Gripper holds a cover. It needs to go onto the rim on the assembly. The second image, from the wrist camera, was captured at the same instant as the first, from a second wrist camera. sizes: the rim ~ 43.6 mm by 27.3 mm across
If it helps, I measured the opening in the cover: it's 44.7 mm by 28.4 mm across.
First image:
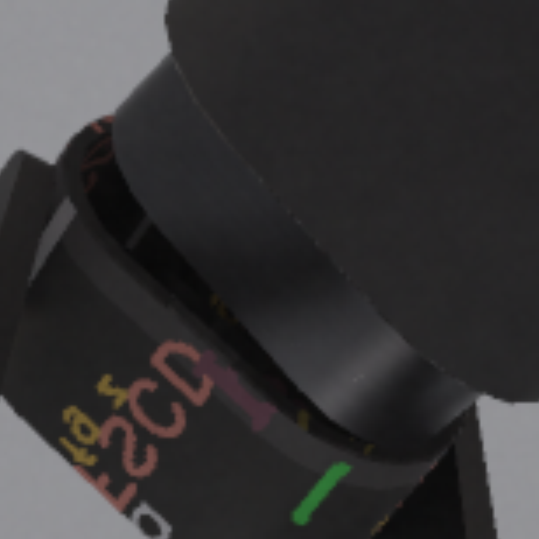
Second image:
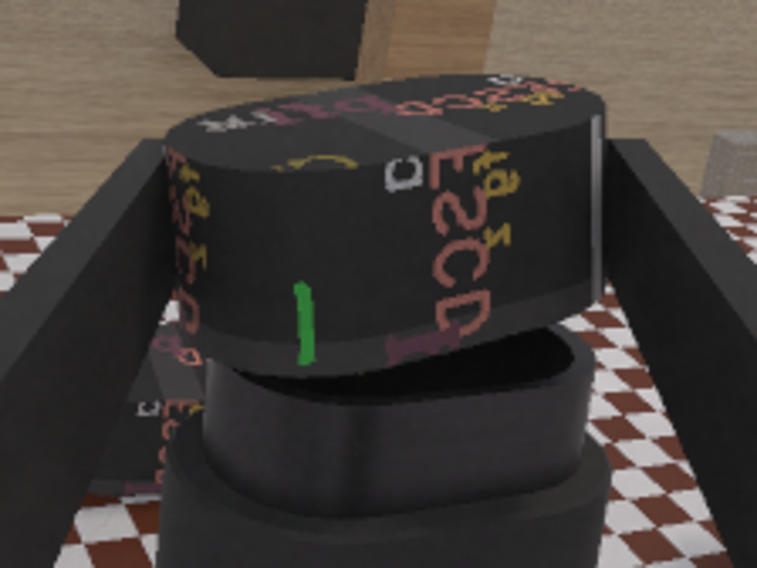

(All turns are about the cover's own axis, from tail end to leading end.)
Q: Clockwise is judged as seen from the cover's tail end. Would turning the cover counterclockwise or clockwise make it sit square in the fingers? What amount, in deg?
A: 29° clockwise

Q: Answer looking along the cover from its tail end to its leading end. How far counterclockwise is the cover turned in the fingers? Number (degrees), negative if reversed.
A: 29
